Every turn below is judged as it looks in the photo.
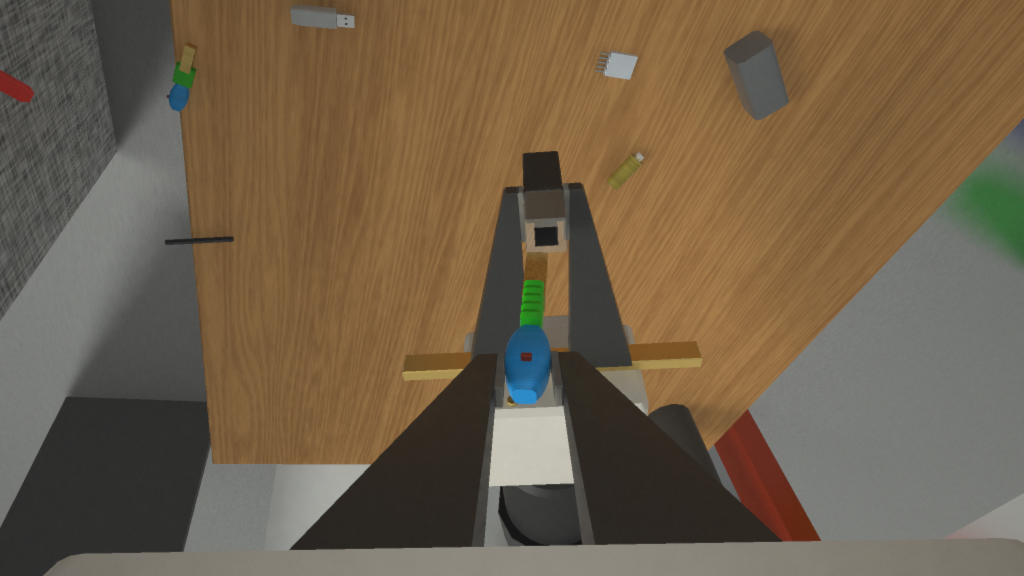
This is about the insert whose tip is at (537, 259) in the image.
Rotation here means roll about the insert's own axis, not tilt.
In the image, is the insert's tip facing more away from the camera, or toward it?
Away
